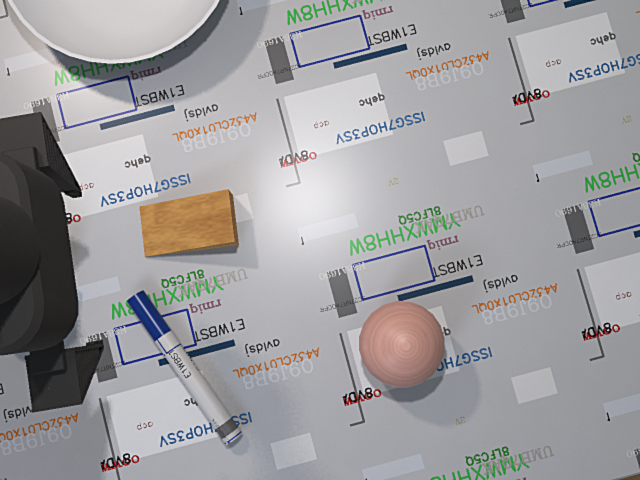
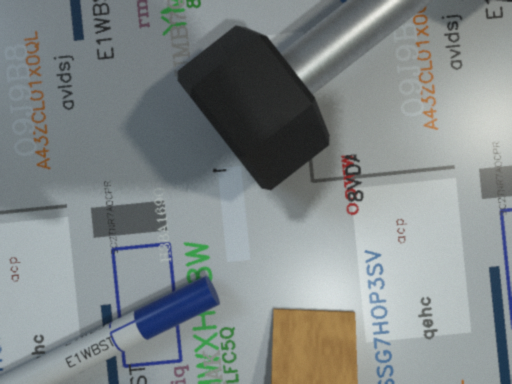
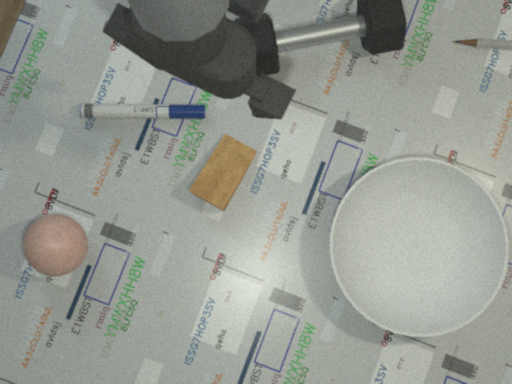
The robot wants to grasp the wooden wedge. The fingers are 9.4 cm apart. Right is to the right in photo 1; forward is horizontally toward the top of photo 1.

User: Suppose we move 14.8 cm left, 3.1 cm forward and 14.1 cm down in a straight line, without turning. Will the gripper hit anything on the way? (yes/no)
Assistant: yes
